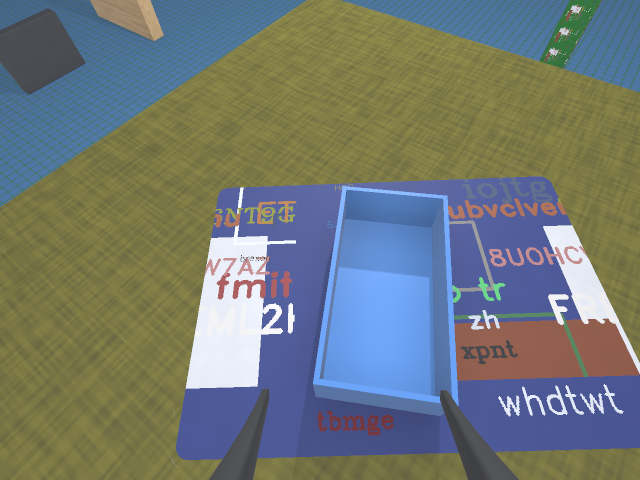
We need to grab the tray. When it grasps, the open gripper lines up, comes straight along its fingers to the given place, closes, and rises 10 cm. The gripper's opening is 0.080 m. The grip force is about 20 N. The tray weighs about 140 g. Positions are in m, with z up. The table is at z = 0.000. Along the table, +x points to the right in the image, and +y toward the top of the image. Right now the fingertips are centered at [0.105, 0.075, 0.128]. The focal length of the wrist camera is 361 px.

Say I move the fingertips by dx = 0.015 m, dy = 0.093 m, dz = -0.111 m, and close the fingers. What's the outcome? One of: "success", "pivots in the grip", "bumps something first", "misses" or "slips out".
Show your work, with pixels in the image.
Open fingertips: [313, 302] and [406, 302]
Their height above the table: 0.017 m
Way in: clear.
The fingers overlap it by 0.054 m from their tips.
Width at the pads: 0.004 m
Once gripped, the pads press on it head-on.
Weight: about 140 g
Center of mass: [385, 292]
The pads can hold that.
Answer: success
